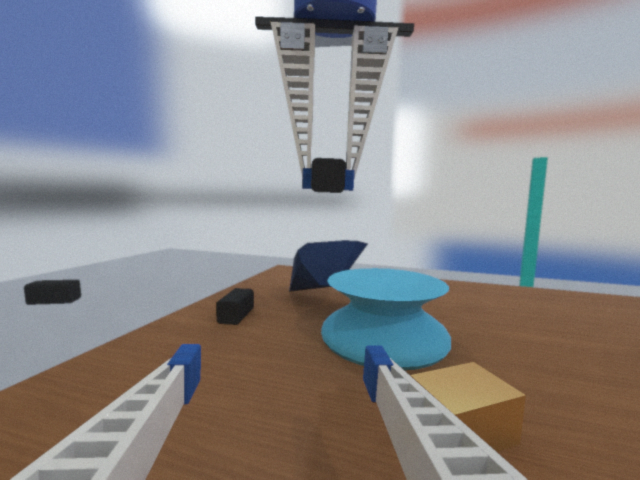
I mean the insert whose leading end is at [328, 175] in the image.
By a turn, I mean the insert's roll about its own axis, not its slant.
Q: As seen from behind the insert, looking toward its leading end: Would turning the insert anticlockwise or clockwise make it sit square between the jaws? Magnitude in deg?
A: 0°
